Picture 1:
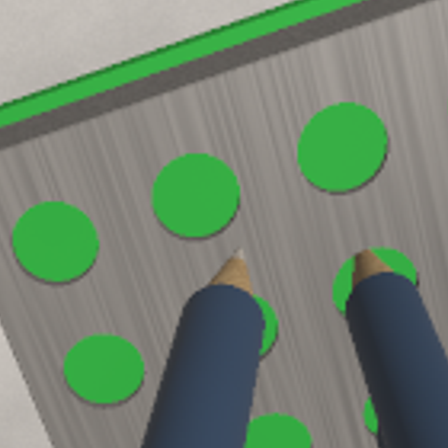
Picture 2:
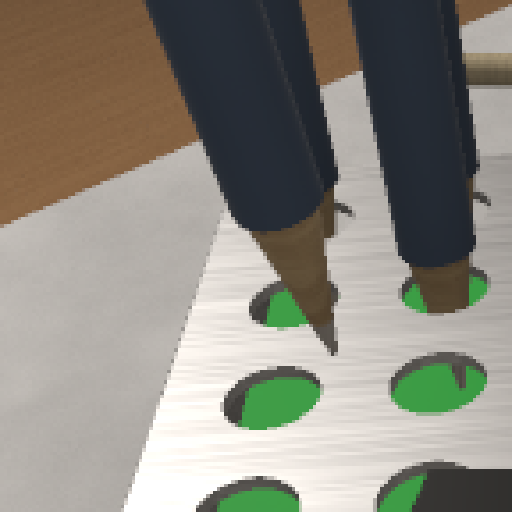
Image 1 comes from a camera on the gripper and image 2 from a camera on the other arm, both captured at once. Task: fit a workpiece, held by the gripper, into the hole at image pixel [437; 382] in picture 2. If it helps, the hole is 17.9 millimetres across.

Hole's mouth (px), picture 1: [236, 331]
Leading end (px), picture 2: [333, 351]
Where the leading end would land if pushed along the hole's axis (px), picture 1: [237, 243]
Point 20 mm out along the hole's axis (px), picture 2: [420, 292]
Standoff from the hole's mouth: 4.9 mm
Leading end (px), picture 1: [239, 252]
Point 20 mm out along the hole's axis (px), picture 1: [242, 373]
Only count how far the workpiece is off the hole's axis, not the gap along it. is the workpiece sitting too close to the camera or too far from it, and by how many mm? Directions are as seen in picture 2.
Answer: too far from the camera, 9.1 mm
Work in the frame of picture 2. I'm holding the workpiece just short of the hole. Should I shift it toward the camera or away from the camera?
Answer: I should shift it toward the camera.
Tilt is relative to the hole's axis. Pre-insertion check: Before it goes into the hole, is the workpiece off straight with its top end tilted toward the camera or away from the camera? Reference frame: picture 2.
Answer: Its top end is tilted 7° toward the camera.
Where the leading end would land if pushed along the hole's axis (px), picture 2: [338, 372]
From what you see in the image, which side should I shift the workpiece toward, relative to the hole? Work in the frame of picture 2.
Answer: The right
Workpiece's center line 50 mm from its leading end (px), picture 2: [250, 128]
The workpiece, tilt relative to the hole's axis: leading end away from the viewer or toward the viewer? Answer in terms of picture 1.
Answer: Away
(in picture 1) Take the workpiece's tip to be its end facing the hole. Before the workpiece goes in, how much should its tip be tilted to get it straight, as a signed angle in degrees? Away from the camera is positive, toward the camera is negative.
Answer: -2°
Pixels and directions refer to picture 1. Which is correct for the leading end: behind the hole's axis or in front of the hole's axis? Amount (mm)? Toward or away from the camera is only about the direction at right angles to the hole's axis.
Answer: In front, 19.1 mm
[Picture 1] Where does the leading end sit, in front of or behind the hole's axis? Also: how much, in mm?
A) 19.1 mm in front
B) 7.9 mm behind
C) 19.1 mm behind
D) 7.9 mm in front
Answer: A
